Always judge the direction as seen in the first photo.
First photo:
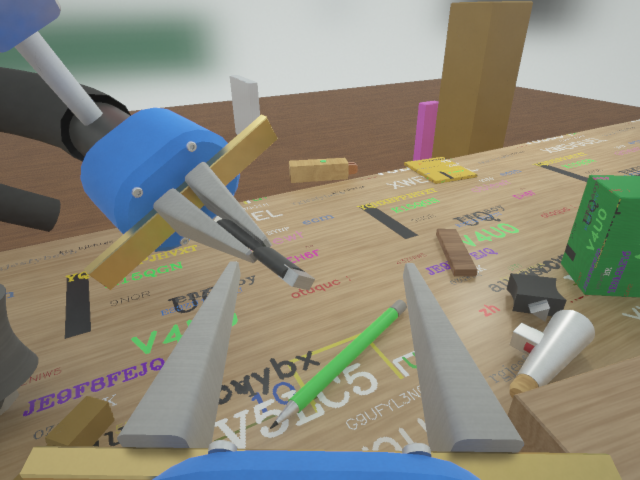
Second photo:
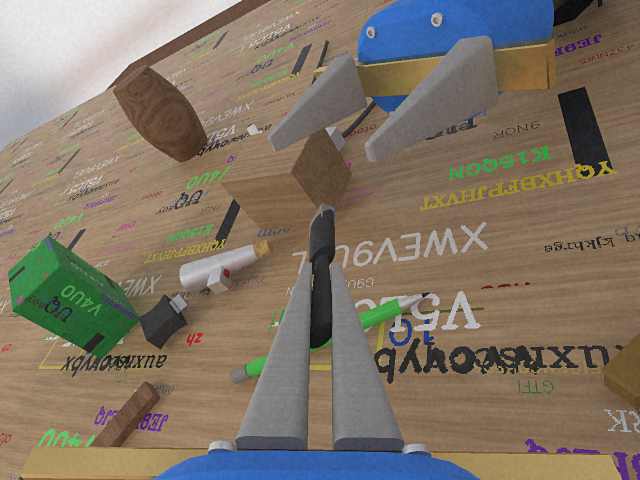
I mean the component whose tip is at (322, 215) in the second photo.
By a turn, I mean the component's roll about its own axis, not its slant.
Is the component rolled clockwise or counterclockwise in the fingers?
counterclockwise
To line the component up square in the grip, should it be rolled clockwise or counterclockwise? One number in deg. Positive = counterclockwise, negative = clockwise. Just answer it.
-25.4
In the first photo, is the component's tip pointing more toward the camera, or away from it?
toward
